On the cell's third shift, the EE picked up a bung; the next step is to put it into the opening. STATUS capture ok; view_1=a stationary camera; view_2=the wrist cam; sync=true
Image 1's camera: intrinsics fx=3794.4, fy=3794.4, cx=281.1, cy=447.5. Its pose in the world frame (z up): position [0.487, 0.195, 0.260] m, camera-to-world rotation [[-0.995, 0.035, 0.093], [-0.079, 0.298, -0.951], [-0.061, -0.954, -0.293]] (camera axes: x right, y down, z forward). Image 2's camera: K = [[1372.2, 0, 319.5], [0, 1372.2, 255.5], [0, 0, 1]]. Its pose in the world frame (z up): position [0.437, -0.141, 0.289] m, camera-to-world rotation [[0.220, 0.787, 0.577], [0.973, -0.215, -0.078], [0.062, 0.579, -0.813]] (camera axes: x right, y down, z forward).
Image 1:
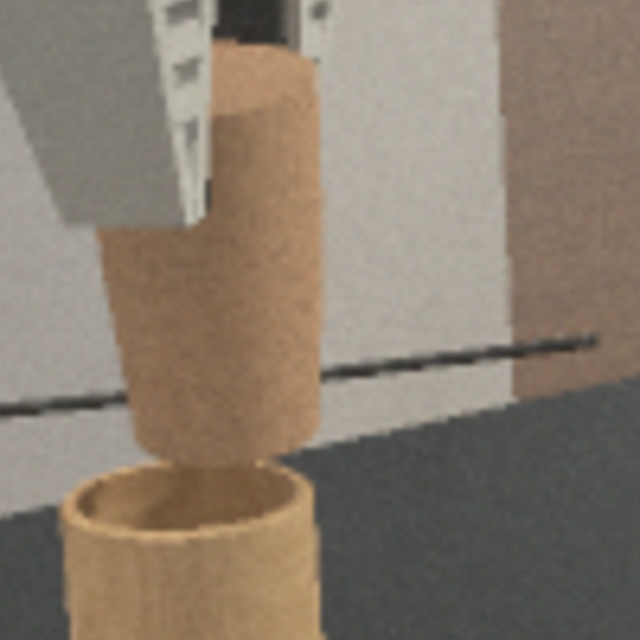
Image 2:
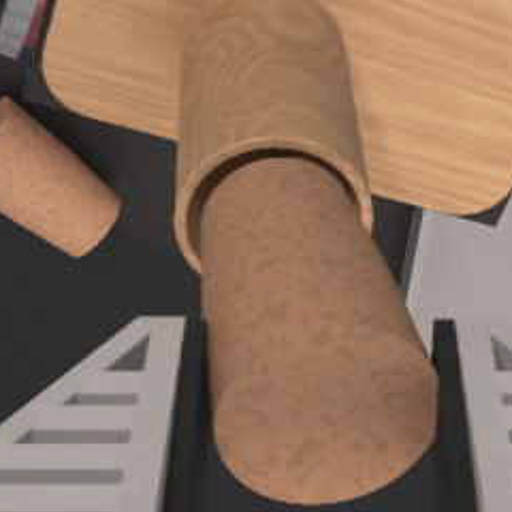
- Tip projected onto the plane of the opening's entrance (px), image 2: (274, 191)
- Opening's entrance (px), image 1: (186, 495)
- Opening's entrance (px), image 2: (274, 223)
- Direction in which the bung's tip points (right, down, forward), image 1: [0.07, 0.91, 0.40]
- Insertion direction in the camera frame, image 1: [0.06, 0.95, 0.29]
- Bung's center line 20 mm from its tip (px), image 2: (303, 323)
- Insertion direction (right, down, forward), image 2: [-0.06, -0.58, 0.81]
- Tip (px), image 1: (227, 429)
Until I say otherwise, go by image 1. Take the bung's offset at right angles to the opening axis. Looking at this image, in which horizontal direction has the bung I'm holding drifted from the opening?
To the right.
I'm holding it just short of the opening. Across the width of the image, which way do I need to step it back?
To the left.
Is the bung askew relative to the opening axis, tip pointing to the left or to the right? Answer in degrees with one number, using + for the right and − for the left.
1
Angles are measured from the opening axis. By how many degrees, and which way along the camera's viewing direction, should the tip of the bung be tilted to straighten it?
6° toward the camera
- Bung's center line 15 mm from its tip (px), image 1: (214, 286)
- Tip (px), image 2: (276, 223)
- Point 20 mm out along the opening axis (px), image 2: (280, 322)
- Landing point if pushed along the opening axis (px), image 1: (231, 497)
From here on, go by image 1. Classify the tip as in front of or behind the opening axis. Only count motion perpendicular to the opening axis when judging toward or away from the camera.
In front
